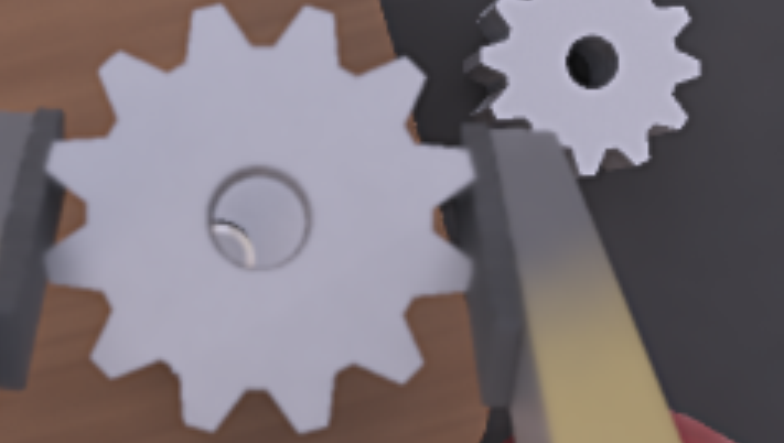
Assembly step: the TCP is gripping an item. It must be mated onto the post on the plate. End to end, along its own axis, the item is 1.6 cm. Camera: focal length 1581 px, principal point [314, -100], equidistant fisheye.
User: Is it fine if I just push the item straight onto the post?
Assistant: Not yet. Move the item 3.1 mm left and 3.1 mm down in the image. Then slide it straight on.
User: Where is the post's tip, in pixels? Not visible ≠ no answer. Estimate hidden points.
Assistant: [220, 258]
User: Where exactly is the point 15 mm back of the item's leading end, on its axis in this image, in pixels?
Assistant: [259, 218]
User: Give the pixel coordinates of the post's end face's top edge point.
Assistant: [220, 231]
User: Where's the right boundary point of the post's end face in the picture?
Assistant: [247, 258]
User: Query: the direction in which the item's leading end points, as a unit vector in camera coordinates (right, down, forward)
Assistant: [-0.04, 0.22, 0.97]
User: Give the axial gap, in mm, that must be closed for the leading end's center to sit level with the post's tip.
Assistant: Hard to tell when looking along the axis: roughly 16 to 31 mm. A look from the side would help.
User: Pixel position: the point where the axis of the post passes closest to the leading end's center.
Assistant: [219, 263]
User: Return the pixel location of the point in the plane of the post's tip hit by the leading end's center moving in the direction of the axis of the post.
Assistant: [254, 223]
